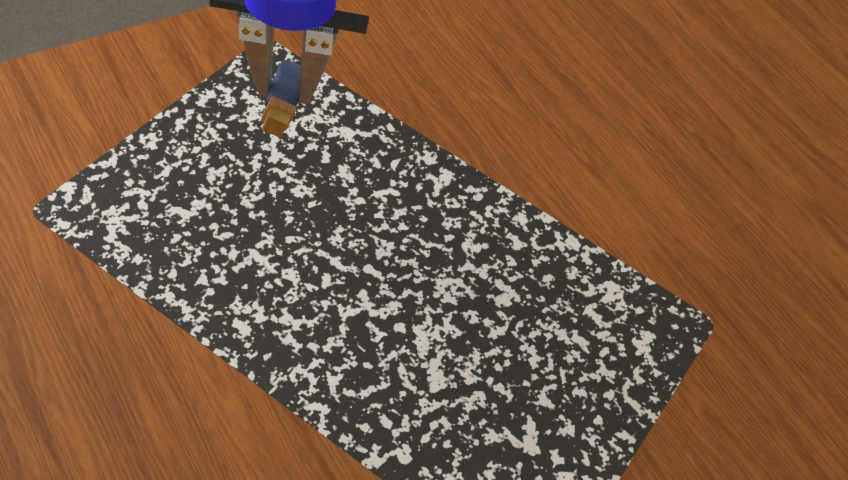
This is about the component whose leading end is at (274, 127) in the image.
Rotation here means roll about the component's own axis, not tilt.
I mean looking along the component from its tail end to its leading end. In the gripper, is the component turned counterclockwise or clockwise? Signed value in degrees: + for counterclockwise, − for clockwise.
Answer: 18
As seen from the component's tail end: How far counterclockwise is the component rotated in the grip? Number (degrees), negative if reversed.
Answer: 18
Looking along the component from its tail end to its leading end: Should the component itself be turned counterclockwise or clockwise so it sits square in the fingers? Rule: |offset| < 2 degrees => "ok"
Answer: clockwise
